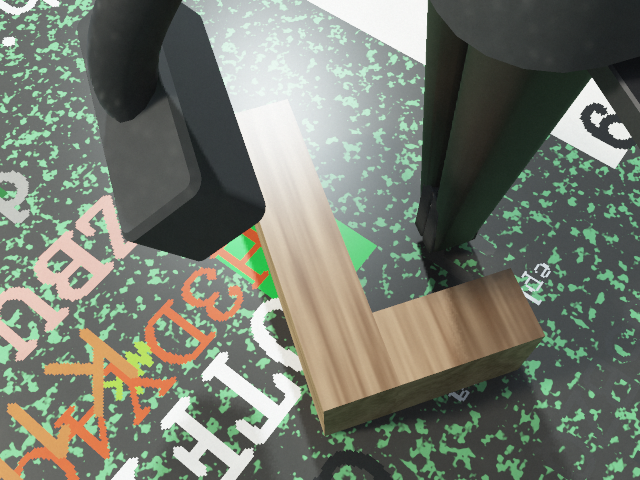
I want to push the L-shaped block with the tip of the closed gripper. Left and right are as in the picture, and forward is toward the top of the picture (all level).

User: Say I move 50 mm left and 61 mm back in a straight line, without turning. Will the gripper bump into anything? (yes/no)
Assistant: yes
